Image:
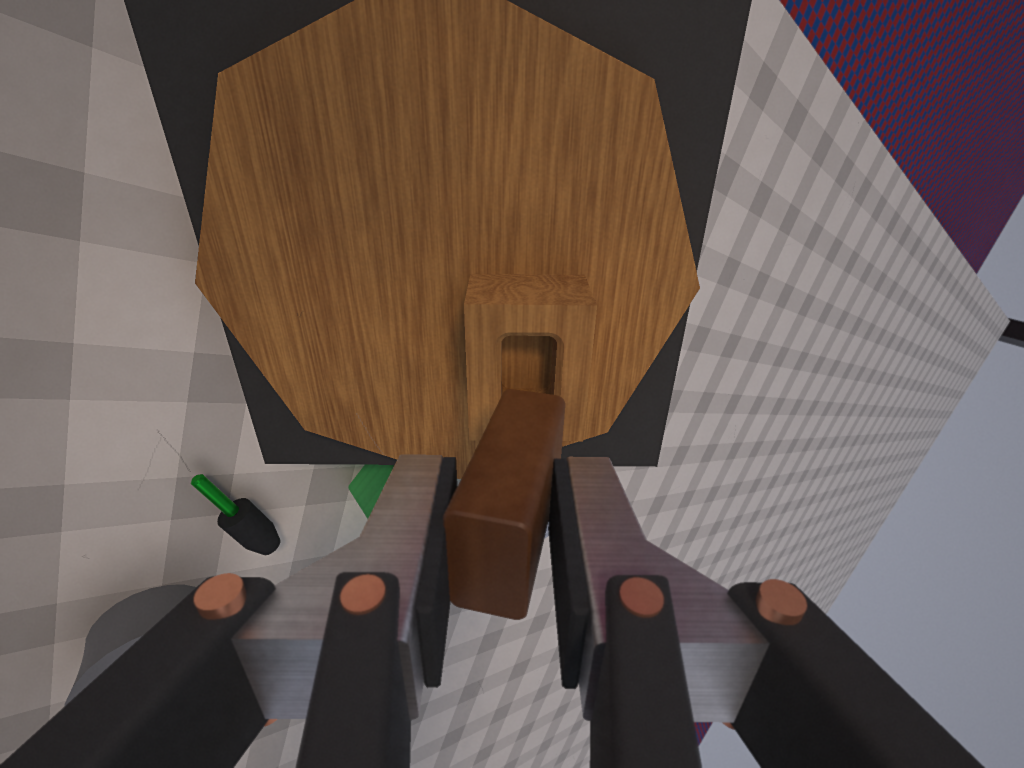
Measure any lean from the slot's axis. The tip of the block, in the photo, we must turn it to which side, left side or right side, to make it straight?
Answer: left
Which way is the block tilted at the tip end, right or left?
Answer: Right
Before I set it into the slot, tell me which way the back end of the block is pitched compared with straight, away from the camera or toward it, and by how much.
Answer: Toward the camera by 2°
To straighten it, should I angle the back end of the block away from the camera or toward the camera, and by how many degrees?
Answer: Away from the camera, 2 degrees
